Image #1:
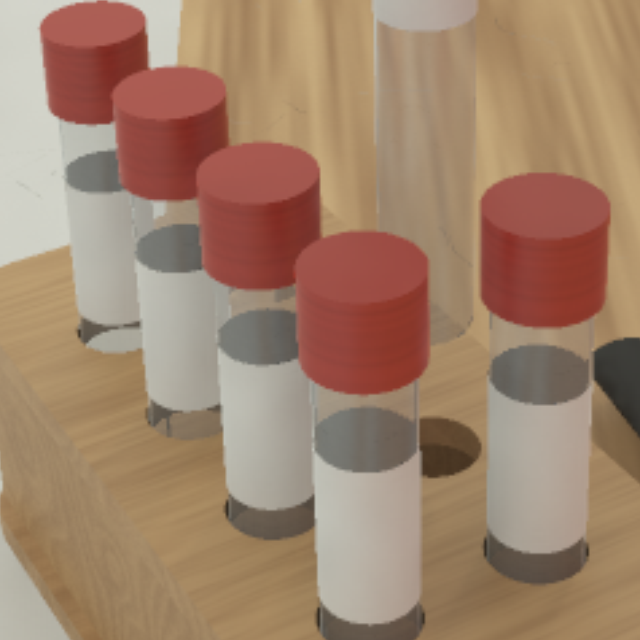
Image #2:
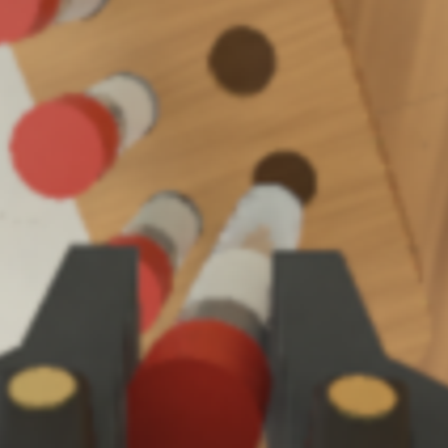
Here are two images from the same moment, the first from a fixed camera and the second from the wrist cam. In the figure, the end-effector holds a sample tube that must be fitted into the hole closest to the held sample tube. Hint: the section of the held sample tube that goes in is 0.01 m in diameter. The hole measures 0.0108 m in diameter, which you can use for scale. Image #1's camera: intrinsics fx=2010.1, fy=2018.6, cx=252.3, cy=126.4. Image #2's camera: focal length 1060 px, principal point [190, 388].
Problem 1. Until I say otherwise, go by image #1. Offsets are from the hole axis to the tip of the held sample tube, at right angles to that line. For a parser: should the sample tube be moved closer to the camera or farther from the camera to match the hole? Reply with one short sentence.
It should be moved farther from the camera.

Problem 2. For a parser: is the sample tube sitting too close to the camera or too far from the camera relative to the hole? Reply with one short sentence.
It is too close to the camera.
